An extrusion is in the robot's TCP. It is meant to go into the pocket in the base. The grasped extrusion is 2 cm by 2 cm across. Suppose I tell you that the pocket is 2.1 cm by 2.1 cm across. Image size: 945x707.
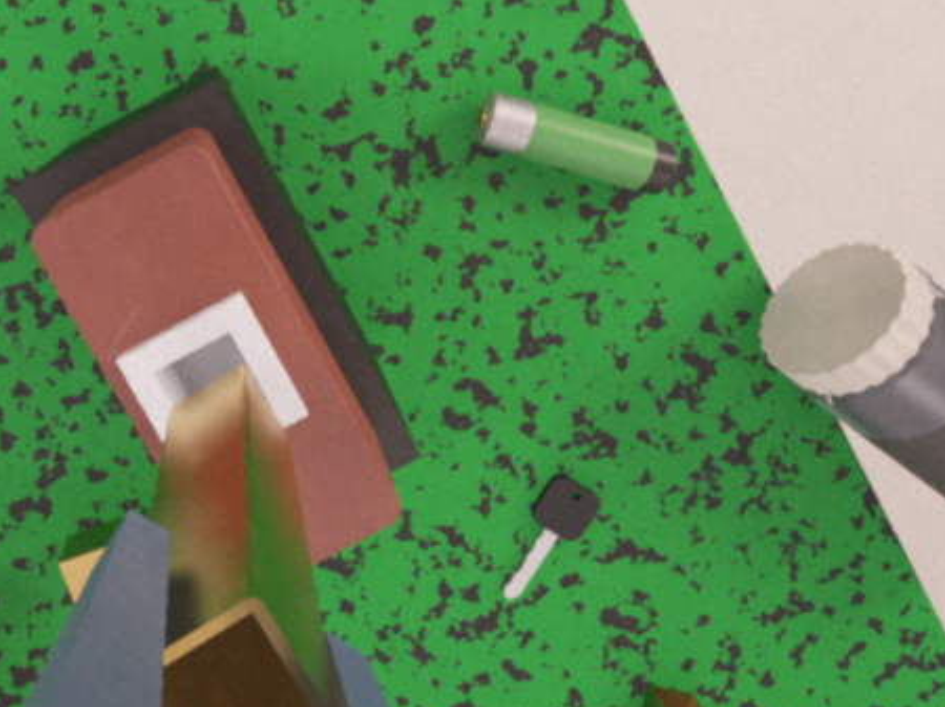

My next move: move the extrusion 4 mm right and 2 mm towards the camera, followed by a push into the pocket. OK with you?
No. That move goes the wrong way. Swing the extrusion's rear end 6° away from the camera, pivoting on its leading end. Roll it 3° clockwise, as seen from its rear end. Move the extrusion 4 mm left and 2 mm towards the camera. Then guide it straight in.

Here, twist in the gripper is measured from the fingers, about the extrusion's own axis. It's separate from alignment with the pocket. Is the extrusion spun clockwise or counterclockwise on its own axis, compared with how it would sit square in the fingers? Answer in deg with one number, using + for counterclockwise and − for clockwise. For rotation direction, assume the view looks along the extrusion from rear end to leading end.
-26
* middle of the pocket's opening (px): [212, 389]
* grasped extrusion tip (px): [229, 424]
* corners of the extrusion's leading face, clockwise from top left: [167, 410], [243, 362], [290, 439], [214, 486]
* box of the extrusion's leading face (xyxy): [167, 362, 290, 486]
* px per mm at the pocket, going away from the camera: 4.0
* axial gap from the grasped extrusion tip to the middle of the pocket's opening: 16 mm
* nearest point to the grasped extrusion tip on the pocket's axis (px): [211, 417]
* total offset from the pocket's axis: 4 mm
